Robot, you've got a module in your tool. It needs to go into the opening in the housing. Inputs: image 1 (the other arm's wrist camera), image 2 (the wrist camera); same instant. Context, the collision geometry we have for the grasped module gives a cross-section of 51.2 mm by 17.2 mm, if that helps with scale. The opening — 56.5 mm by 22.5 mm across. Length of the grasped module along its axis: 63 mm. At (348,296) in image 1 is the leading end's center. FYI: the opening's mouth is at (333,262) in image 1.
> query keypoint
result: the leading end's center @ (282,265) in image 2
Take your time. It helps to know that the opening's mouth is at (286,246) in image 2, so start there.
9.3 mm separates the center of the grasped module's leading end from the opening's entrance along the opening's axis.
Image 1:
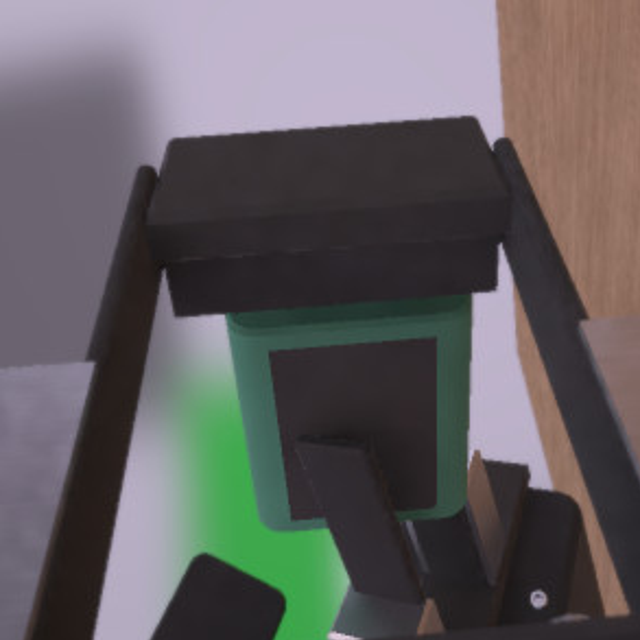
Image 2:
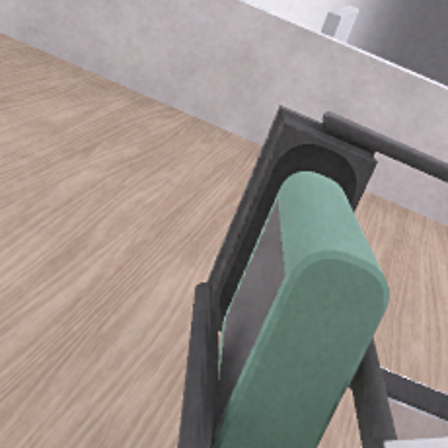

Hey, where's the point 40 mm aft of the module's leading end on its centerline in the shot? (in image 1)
(357,430)
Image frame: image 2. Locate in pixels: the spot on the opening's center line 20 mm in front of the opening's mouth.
(289,271)
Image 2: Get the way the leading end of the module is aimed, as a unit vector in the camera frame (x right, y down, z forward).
[-0.04, -0.32, 0.95]
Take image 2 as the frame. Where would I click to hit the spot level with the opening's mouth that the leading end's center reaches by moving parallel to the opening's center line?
(281,254)
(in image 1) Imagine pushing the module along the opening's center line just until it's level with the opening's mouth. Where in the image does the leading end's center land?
(346,260)
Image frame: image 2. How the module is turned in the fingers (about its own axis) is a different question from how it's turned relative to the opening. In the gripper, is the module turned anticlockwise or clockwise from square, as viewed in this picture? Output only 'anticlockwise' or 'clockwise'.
clockwise
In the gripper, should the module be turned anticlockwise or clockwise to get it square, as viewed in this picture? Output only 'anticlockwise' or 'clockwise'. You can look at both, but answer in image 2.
anticlockwise
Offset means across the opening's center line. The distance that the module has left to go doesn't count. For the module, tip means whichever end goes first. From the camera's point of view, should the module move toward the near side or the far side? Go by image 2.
Toward the near side.
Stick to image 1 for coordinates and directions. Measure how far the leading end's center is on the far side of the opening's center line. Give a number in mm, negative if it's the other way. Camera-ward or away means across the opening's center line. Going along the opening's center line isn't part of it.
+0.3
